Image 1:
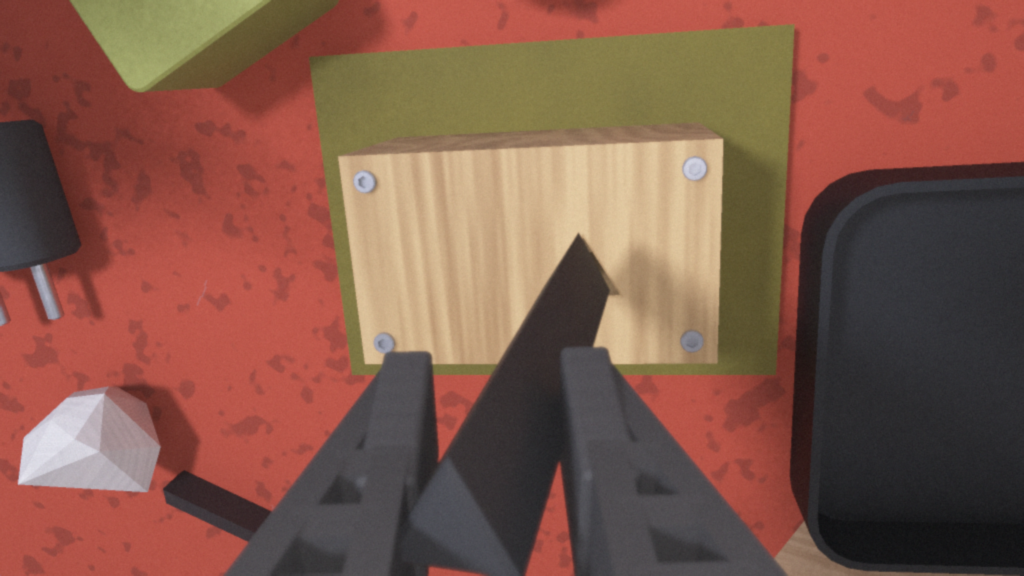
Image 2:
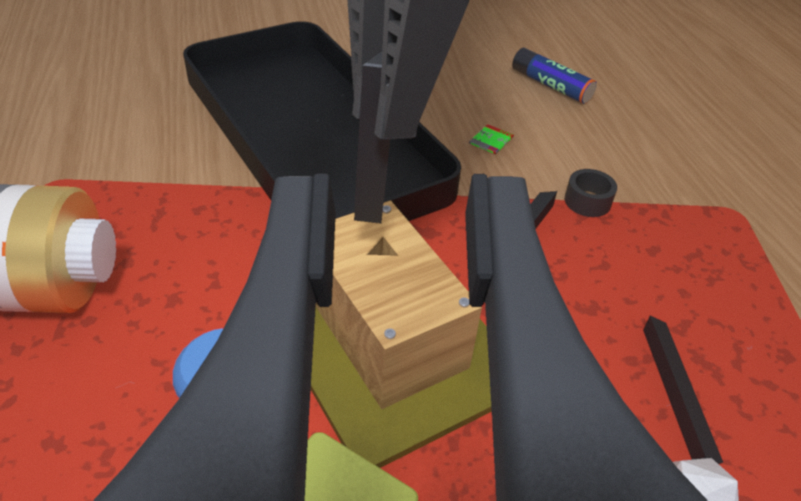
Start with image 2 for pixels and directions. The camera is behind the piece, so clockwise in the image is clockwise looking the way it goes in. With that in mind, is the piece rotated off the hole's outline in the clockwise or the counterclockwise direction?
It's rotated off in the clockwise direction.
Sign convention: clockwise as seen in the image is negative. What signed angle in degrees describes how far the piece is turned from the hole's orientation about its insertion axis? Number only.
-4
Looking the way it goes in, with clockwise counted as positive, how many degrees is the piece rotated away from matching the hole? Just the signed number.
+4
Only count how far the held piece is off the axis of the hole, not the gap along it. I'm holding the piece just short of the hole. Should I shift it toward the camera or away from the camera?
I should shift it away from the camera.
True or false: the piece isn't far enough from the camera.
True
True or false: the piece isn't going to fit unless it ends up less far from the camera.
False
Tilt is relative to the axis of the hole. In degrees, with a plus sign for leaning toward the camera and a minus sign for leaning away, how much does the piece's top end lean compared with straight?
+4°
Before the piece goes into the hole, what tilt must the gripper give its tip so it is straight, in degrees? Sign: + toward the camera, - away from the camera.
+4°
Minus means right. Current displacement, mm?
7 mm
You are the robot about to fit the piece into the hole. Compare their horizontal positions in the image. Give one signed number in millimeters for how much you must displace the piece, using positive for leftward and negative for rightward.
-7 mm
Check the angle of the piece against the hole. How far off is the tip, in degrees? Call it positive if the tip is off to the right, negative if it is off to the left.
-2°
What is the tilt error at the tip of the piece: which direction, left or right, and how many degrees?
Left, 2°
